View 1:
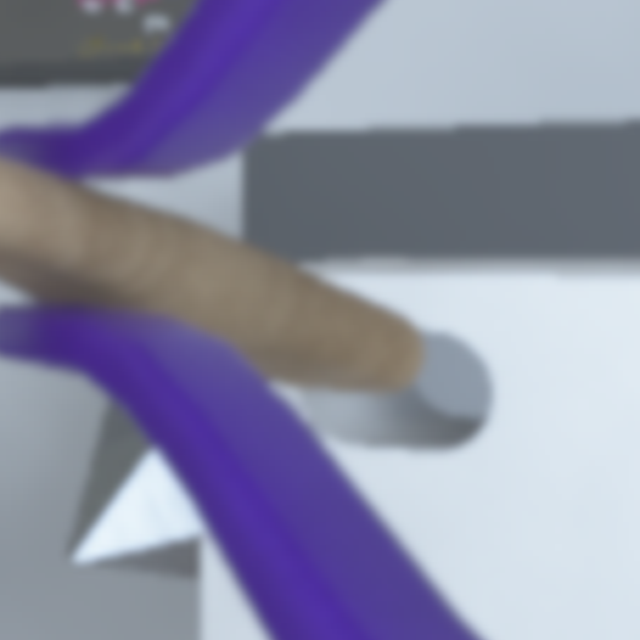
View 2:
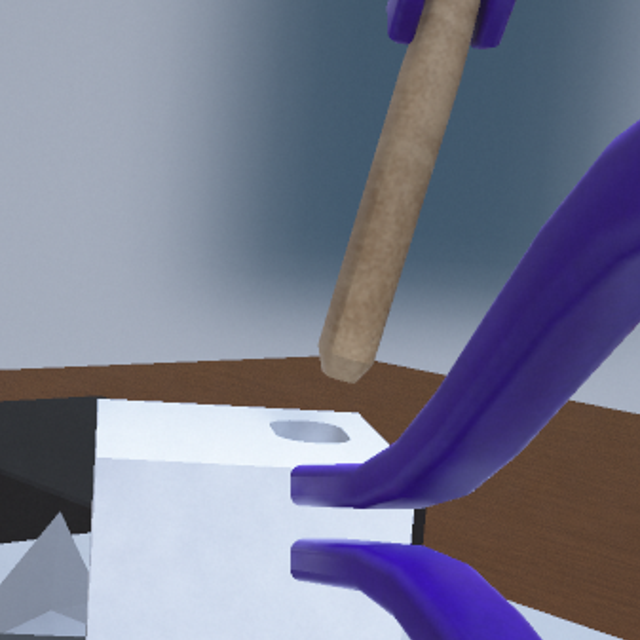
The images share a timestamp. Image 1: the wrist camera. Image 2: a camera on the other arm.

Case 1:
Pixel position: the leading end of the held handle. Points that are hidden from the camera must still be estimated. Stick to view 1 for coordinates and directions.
[357, 355]
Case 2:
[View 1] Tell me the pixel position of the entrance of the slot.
[393, 389]
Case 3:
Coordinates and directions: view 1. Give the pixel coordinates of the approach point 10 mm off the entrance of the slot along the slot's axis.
[358, 397]
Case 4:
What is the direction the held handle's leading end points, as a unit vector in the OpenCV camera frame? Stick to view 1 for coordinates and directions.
[0.58, 0.21, 0.79]
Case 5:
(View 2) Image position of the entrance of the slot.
[309, 431]
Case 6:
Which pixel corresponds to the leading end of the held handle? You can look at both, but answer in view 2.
[338, 376]
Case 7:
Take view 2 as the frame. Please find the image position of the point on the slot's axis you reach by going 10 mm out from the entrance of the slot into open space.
[314, 372]
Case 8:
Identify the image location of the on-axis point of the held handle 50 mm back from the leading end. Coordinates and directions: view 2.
[428, 77]
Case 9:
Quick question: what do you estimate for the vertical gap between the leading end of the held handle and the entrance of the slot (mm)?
9 mm
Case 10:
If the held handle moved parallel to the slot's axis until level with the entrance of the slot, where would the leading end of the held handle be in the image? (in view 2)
[333, 432]
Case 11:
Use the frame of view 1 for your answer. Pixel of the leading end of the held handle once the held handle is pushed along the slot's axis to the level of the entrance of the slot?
[390, 349]
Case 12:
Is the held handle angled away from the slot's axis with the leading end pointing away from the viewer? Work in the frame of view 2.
no
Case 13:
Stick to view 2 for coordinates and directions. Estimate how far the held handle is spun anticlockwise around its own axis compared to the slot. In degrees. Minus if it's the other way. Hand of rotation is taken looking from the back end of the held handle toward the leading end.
-1
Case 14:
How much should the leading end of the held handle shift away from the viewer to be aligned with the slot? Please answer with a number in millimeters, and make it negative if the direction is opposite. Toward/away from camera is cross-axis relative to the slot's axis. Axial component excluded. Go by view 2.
-1
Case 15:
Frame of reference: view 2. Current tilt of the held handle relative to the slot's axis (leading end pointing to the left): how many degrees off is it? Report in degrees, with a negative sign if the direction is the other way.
12
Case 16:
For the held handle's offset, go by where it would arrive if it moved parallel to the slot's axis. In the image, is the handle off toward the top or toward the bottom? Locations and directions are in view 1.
Top
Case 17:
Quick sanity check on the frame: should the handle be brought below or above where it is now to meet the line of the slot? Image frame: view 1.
Below
